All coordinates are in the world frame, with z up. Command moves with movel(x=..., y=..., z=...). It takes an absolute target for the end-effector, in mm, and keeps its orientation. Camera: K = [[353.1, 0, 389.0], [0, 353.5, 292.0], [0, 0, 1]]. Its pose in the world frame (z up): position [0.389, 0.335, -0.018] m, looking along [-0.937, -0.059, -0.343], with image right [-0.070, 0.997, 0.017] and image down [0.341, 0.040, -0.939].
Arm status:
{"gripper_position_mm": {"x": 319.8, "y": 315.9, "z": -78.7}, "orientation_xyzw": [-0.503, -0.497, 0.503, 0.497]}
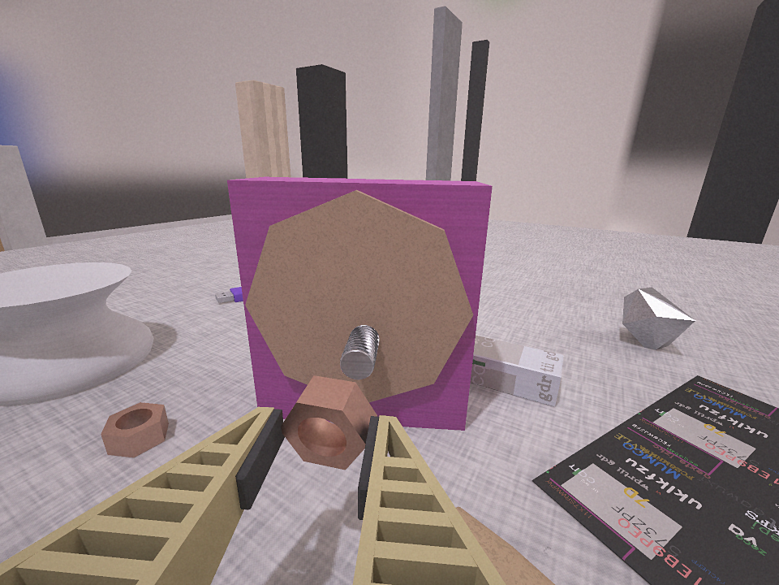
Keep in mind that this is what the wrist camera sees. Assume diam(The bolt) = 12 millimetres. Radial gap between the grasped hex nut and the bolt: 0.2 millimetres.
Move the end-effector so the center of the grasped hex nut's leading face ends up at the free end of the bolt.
movel(x=293.4, y=317.0, z=-82.3)
